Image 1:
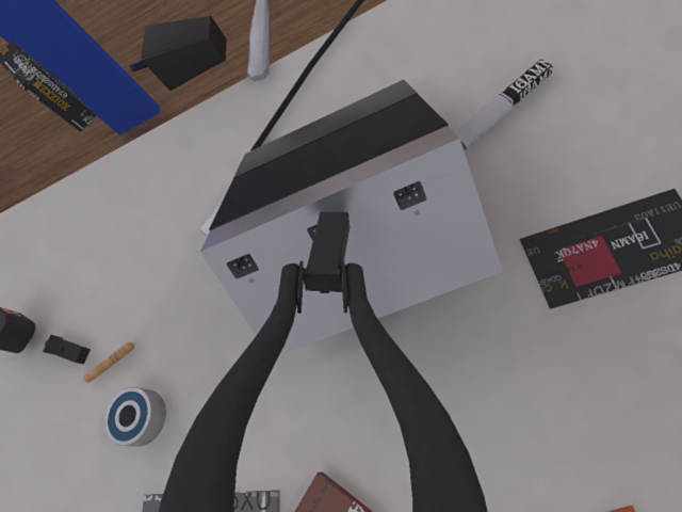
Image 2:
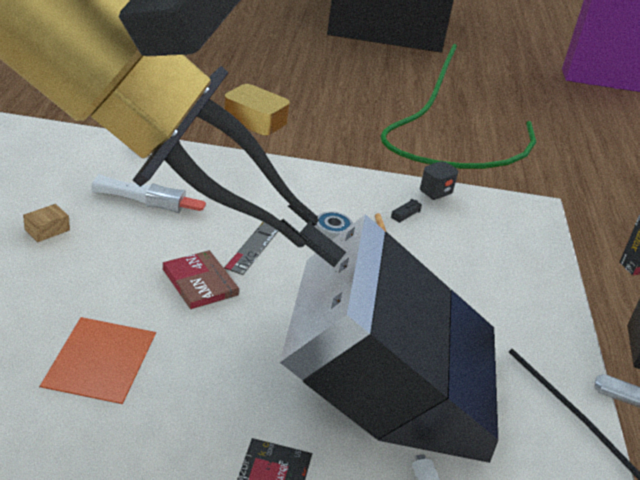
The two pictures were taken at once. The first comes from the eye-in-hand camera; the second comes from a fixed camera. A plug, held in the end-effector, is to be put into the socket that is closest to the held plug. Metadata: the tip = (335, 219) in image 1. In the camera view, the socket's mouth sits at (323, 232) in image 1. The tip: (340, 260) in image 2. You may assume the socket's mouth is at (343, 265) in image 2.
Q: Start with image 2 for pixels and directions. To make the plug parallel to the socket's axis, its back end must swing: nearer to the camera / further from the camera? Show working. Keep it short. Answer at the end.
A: If it were straight, the plug would be seen about 70° from end-on
It's seen about 90° from end-on
Its back end leans 90 - 70 = 20° further from the camera, so its tip points nearer to the camera
So: nearer

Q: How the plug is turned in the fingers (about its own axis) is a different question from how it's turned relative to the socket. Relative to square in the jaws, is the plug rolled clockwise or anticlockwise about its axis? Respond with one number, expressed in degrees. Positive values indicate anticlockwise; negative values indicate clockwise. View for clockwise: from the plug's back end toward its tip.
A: +6

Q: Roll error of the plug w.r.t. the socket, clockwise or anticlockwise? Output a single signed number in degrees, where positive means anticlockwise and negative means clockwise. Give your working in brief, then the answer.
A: Across its tip, its midline runs from (336, 265) to (344, 254)
Matched to the socket, that would run from (337, 263) to (343, 256)
So it's rolled about 20° clockwise
So: -20

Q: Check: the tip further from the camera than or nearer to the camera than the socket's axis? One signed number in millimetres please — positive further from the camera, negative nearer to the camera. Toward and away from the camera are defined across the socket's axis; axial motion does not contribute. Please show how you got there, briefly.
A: Image 2: tip at (340, 260), socket at (343, 265)
Image 1: tip at (335, 219), socket at (323, 232)
Let g be the gap along the axis, d the offset away from image 2's camera, and s the offset downward in image 2
s ≈ -1.1 mm
In image 2 it looks 3.5 mm out along the axis: 0.94 g + 0.35 d = 3.5
In image 1 it looks -4.2 mm out along the axis: 0.43 g + 0.75 d + 0.5 s = -4.2
Solving: g = 7.0 mm, d = -8.9 mm
So: -8.9
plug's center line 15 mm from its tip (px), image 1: (328, 251)
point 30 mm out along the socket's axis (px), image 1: (323, 275)
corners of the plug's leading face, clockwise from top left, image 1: (319, 211), (348, 211), (350, 228), (322, 227)
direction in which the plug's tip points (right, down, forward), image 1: [0.14, -0.72, 0.68]
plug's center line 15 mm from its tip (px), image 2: (320, 243)
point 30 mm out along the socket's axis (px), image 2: (307, 234)
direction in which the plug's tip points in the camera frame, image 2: [0.78, 0.62, -0.03]
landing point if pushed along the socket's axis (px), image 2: (349, 267)
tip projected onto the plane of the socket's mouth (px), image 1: (334, 211)

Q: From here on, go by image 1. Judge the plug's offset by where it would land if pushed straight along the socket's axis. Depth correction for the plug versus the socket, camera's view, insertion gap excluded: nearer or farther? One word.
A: farther

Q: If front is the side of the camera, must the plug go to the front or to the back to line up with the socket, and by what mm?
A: To the back, 7.9 mm.
